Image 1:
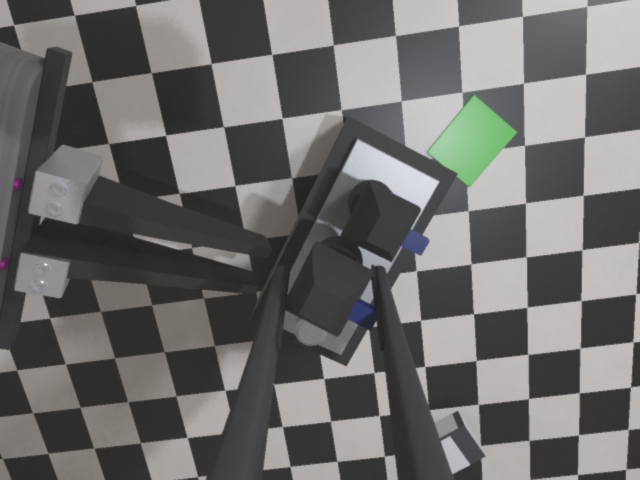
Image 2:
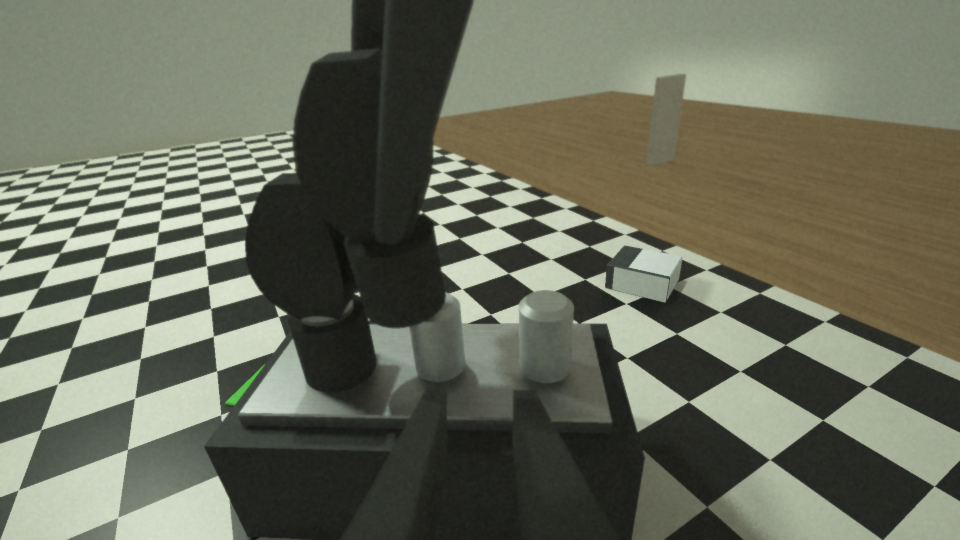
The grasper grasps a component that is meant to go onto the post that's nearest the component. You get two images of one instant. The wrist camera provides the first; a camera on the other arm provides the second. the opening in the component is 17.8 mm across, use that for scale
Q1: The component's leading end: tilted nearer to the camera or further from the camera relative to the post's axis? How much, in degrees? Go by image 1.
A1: Further, 4.9°
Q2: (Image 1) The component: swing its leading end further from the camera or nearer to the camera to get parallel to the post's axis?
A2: Nearer
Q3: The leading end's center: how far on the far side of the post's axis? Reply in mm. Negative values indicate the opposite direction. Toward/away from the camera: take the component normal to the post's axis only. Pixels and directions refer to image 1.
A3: -8.7
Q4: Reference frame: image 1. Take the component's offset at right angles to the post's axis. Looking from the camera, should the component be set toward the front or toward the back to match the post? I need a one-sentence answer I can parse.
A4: It should be set toward the back.
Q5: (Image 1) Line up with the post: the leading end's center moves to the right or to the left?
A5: Right
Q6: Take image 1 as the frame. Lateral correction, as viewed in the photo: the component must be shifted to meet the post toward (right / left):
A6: Right
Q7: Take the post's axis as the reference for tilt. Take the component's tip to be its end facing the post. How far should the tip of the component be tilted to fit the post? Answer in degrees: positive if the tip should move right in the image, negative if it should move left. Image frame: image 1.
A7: -5.2°
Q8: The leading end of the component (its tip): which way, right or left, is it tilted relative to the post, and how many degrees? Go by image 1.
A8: Right, 5.2°
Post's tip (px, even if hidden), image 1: (342, 275)
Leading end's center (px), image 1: (337, 260)
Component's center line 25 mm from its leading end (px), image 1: (332, 274)
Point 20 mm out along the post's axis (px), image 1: (343, 290)
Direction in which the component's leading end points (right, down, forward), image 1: [0.10, -0.20, 0.97]
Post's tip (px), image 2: (432, 301)
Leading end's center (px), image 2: (405, 301)
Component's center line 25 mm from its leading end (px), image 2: (387, 227)
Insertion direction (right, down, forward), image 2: [0.06, 0.88, 0.47]
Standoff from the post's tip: 3.6 mm
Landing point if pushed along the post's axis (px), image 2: (407, 311)
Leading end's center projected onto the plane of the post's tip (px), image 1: (337, 258)
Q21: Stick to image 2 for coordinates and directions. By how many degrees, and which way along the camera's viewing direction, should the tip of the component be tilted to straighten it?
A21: 6.3° toward the camera
